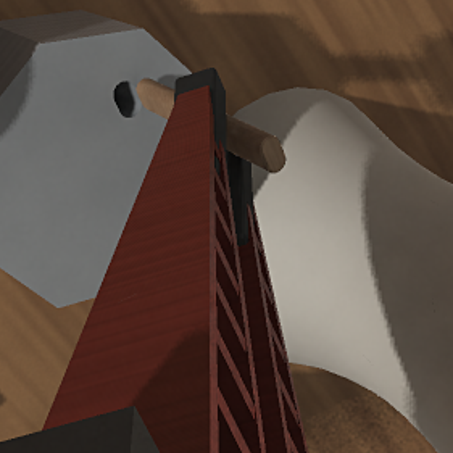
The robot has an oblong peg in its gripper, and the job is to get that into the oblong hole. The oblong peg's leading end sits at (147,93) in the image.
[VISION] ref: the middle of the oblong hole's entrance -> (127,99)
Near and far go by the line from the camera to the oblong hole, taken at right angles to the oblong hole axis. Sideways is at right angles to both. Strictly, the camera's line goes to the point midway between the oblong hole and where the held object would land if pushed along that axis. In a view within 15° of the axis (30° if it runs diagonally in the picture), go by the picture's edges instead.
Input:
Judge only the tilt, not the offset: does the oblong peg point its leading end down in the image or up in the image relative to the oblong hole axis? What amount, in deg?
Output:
2° up
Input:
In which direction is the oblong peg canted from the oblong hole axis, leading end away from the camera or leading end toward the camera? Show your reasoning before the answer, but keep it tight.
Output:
If it were straight, the oblong peg would be seen about 30° from end-on
It's seen about 33° from end-on
Its rear end leans 33 - 30 = 3° away from the camera, so its leading end points toward the camera
Answer: toward
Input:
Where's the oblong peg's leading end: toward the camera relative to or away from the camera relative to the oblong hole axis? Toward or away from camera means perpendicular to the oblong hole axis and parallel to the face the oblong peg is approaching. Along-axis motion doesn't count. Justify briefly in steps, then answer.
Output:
Leading end at (147,93), oblong hole at (127,99)
Gap along the axis ≈ 2.9 mm
Pushed straight in, it lands at (140,90)
Its miss has a component of 8.9 px away from the camera
Scale that way ≈ 4.28 px/mm
Offset = 8.9 / 4.28 = 2.1 mm
Answer: away
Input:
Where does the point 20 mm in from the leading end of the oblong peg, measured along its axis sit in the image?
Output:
(199,118)
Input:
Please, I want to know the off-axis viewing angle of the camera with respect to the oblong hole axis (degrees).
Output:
29
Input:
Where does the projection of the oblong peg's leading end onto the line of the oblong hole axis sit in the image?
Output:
(133,102)
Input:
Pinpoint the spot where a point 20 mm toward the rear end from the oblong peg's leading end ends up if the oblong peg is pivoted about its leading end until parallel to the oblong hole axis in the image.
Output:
(197,114)
